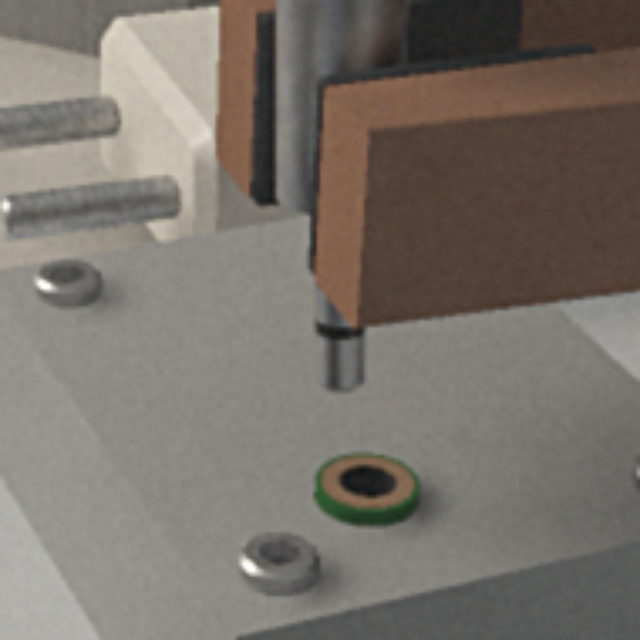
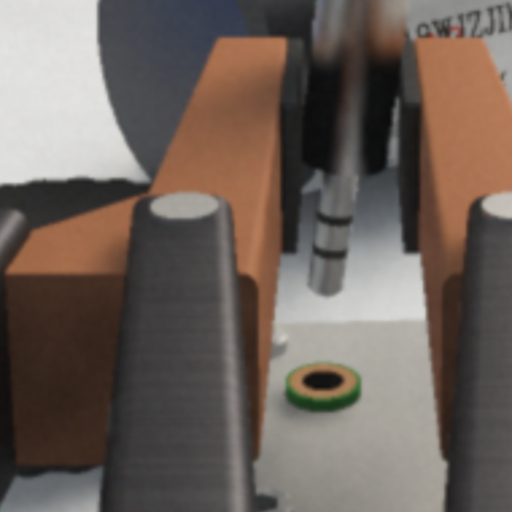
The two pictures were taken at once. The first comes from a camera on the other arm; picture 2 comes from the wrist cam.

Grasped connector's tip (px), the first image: (340,385)
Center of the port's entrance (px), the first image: (367,481)
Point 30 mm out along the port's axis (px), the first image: (394,97)
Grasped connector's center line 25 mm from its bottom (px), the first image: (342,37)
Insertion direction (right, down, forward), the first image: [-0.02, 0.88, 0.47]
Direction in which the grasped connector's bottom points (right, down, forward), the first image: [0.02, 0.93, 0.36]
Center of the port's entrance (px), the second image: (323,380)
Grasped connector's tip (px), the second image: (324,291)
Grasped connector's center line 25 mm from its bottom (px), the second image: (357,50)
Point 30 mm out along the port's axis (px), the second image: (321,91)
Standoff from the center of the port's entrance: 8.4 mm
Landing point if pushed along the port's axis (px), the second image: (325,368)
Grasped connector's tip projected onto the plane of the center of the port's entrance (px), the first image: (333,486)
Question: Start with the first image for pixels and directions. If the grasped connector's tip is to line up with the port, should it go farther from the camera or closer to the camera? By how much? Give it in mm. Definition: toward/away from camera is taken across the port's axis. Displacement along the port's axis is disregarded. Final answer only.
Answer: Farther, 0.9 mm
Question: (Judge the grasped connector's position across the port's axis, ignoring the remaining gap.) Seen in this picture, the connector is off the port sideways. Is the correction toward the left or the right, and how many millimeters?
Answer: Toward the right, 2.4 mm
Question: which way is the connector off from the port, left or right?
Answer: left
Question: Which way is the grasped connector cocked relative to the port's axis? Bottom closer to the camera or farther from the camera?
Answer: Closer
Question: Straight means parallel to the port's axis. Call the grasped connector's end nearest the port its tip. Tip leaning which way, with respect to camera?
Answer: Toward the camera.
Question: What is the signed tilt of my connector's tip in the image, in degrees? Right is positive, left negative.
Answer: 3°
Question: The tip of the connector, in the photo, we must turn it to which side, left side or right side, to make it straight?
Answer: left
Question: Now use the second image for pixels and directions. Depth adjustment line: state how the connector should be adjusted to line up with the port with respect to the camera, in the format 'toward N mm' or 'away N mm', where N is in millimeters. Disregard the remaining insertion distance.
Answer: toward 2.5 mm
